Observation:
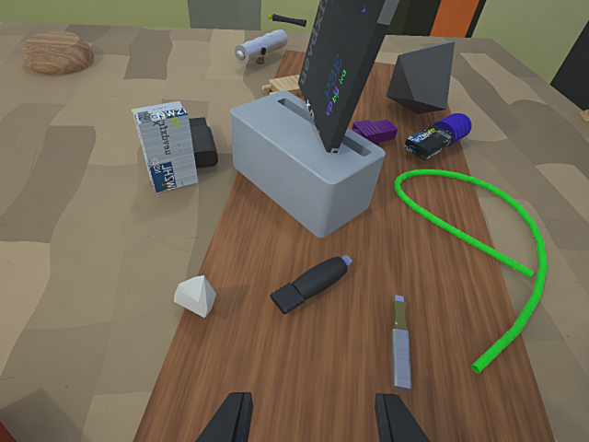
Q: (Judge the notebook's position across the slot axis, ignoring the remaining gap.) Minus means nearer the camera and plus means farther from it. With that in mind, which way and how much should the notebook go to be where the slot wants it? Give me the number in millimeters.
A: -4.2 mm
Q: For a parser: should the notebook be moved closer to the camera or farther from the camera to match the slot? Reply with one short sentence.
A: It should be moved closer to the camera.
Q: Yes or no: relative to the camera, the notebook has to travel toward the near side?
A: Yes
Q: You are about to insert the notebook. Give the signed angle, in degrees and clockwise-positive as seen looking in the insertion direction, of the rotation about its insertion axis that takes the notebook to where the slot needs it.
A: -30°
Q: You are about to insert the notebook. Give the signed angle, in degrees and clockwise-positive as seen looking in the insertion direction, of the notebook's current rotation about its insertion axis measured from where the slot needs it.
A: +30°
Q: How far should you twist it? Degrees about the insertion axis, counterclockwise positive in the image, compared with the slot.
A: +30
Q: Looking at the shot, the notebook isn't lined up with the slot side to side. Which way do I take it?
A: Right
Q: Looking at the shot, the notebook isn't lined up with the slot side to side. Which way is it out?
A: Left
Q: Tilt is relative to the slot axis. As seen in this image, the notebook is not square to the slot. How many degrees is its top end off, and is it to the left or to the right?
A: 10 degrees, to the right
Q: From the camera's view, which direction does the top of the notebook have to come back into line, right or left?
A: Left
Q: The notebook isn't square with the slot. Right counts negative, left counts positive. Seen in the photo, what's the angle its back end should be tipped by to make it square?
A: 10°
